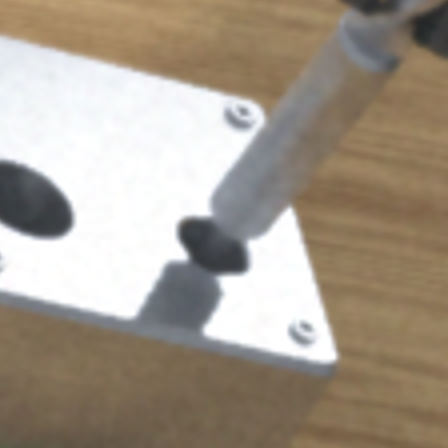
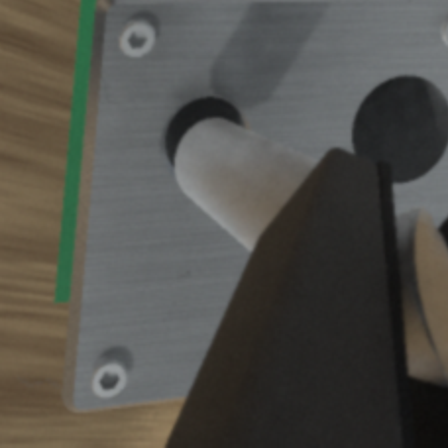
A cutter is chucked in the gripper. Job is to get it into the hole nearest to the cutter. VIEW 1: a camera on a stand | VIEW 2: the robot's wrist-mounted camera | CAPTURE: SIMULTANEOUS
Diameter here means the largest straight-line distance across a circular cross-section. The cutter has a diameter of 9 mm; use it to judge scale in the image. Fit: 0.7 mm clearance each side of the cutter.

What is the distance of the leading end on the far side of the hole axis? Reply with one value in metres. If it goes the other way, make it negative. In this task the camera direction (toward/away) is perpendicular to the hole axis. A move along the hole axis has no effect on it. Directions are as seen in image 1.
-0.0005

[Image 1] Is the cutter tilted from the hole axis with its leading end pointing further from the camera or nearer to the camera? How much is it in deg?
18° further

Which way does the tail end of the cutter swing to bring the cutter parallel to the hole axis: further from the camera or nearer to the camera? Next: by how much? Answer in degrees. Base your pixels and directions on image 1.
18° further

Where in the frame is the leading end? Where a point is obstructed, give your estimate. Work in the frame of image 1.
[238, 214]

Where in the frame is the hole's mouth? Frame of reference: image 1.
[214, 245]

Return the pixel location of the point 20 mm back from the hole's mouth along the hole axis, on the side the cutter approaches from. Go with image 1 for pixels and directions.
[286, 134]

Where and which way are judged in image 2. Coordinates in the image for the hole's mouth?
[205, 139]

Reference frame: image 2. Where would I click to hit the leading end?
[210, 158]

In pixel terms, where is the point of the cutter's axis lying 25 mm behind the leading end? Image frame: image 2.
[272, 198]

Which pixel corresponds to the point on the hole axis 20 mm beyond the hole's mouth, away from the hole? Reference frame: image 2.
[223, 228]

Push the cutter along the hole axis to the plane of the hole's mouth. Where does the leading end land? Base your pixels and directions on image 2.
[205, 134]

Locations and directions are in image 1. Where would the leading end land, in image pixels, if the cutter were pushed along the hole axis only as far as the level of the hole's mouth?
[216, 249]

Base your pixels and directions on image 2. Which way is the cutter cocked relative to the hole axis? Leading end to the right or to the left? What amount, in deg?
11° left

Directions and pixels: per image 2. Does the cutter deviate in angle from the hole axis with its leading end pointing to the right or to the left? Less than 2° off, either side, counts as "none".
Left
